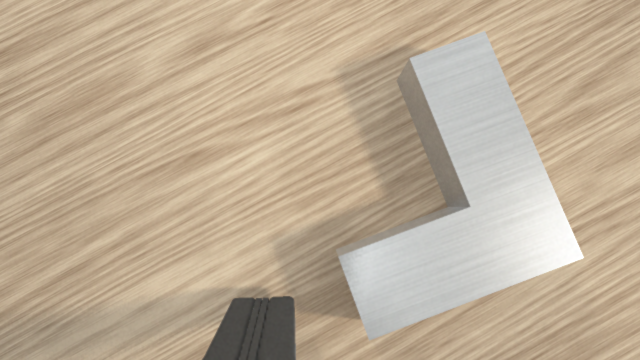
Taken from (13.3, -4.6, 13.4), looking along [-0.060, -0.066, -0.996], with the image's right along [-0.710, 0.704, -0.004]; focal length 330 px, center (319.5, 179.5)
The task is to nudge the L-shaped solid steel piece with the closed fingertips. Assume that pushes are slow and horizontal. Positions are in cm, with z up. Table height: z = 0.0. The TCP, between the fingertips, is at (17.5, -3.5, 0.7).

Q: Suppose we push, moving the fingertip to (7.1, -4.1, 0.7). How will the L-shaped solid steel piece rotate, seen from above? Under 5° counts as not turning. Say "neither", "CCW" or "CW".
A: CW

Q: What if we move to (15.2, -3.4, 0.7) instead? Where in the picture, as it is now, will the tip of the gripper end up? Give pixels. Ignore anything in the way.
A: (308, 268)
